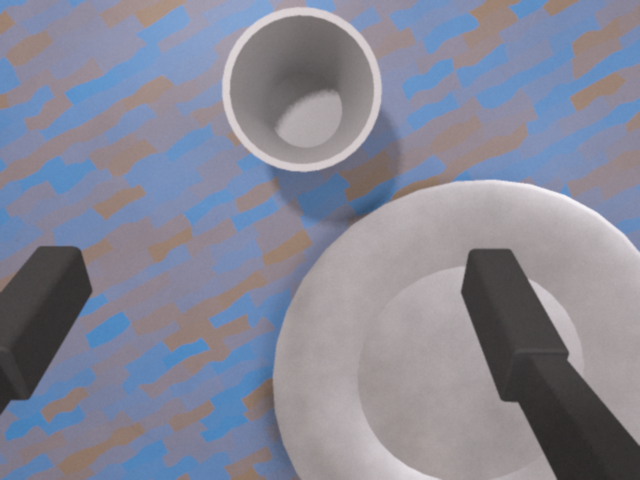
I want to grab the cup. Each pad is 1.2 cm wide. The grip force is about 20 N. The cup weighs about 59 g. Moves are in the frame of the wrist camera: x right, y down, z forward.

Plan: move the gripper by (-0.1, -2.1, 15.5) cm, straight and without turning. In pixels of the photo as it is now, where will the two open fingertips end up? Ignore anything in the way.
(212, 215) and (383, 216)

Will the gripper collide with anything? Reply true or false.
false

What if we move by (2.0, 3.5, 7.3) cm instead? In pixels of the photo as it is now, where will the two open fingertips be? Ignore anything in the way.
(222, 348) and (463, 349)

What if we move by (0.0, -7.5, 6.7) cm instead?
(167, 64) and (414, 66)

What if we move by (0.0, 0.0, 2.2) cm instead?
(120, 265) and (443, 267)

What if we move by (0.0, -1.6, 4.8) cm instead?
(150, 216) and (425, 217)

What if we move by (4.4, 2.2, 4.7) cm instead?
(278, 327) and (553, 328)

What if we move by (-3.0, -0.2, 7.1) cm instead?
(93, 253) and (336, 254)

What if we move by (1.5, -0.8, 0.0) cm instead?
(148, 237) and (524, 239)

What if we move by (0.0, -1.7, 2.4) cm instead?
(124, 209) and (441, 211)
